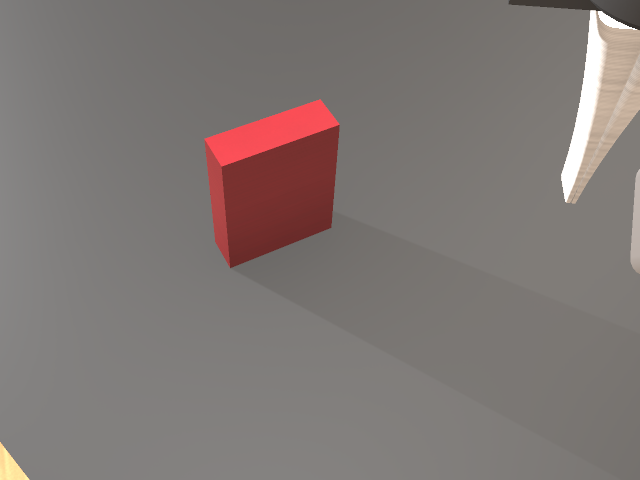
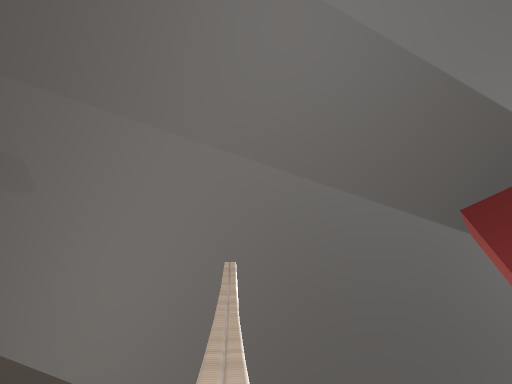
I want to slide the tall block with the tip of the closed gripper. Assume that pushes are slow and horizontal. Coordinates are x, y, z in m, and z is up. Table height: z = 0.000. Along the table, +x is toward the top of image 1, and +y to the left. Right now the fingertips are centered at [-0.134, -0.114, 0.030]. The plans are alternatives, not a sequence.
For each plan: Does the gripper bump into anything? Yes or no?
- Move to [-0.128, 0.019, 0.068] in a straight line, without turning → Yes
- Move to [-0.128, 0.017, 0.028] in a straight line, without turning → Yes
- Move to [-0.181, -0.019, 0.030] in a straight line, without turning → No
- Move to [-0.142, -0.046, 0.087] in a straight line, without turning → No
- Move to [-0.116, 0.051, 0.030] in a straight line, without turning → Yes
